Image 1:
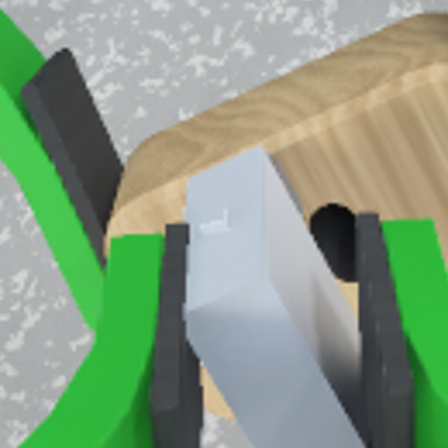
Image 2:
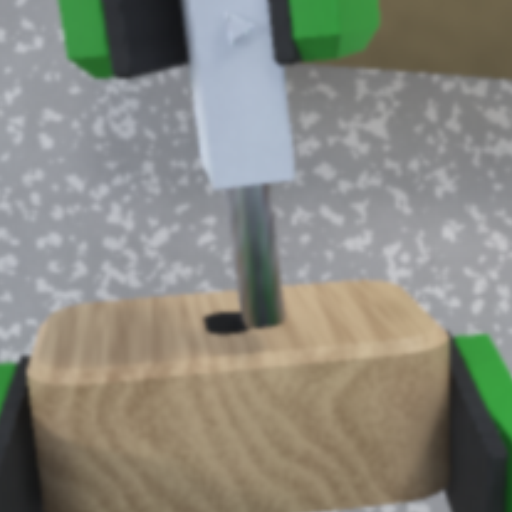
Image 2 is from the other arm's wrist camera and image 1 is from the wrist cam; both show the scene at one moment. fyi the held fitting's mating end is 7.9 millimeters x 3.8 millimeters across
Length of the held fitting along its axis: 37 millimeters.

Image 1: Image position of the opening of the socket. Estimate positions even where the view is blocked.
[342, 243]
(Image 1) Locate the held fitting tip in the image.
[271, 189]
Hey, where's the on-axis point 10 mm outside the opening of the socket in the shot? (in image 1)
[344, 295]
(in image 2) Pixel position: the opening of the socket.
[227, 322]
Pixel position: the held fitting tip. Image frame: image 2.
[263, 317]
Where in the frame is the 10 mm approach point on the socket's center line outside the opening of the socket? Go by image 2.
[220, 224]
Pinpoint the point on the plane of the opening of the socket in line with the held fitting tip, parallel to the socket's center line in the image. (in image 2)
[264, 345]
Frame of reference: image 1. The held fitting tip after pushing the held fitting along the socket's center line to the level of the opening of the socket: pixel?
[272, 176]
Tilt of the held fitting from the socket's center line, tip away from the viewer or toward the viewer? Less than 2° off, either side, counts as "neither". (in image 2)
neither
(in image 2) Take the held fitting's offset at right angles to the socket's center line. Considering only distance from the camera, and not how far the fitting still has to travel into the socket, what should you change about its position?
Move it farther from the camera
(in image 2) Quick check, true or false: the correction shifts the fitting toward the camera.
False
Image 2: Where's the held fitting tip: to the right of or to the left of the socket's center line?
right
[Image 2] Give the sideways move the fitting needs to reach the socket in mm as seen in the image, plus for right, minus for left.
-3 mm
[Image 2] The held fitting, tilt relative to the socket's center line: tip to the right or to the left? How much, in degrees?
right, 3°
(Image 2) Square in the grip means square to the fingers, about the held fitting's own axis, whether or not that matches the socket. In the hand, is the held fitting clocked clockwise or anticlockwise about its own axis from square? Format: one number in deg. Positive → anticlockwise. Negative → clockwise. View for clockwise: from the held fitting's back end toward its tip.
24
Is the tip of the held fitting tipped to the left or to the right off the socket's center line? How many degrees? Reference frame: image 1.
left, 3°
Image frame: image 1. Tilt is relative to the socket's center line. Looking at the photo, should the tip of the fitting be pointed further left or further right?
It should be pointed further right.
